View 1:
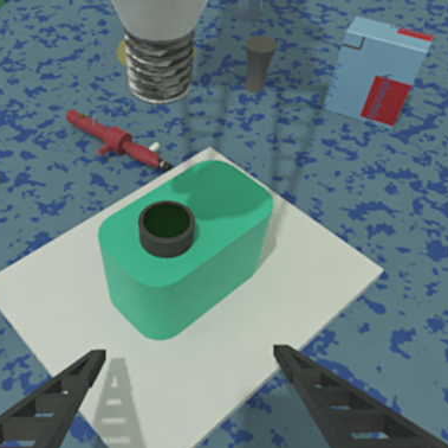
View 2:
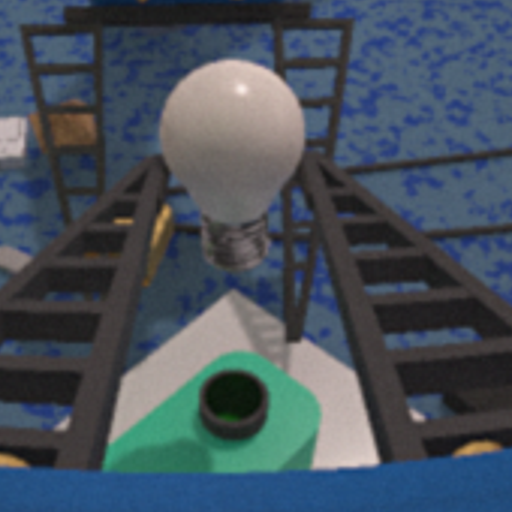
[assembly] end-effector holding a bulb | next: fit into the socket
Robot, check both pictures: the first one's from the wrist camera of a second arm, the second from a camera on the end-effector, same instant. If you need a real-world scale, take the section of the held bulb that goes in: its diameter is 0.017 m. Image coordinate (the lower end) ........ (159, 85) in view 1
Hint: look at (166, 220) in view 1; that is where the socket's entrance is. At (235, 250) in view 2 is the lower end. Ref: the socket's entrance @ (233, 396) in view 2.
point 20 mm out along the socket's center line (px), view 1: (166, 179)
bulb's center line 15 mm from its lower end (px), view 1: (159, 27)
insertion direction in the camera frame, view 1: [-0.01, 0.57, 0.82]
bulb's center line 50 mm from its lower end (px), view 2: (230, 82)
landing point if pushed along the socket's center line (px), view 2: (235, 376)
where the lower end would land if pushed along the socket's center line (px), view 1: (162, 235)

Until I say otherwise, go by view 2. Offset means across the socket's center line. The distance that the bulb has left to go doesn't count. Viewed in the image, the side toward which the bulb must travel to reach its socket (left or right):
Left

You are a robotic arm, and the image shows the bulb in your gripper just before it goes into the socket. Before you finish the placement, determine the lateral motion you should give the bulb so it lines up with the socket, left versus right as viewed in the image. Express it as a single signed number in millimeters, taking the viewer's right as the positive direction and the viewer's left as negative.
-1 mm

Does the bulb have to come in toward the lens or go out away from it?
in

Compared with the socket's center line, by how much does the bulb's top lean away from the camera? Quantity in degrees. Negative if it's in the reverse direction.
+3

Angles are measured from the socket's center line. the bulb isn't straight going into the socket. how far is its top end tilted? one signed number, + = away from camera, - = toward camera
+3°

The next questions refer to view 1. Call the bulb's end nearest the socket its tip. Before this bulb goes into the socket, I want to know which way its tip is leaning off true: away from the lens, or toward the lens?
Away from the lens

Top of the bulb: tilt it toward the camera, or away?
Away
